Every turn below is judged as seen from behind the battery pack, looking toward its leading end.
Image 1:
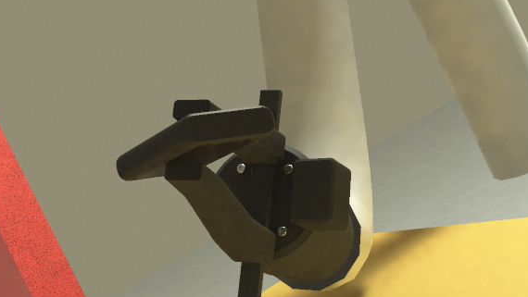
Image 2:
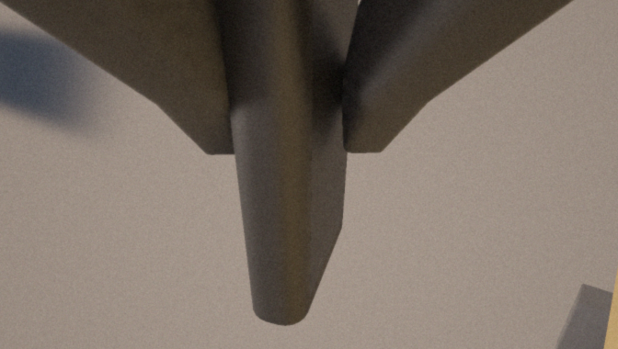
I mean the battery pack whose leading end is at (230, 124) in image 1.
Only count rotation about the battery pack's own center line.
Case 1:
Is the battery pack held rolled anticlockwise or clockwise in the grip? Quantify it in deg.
clockwise, 20 deg
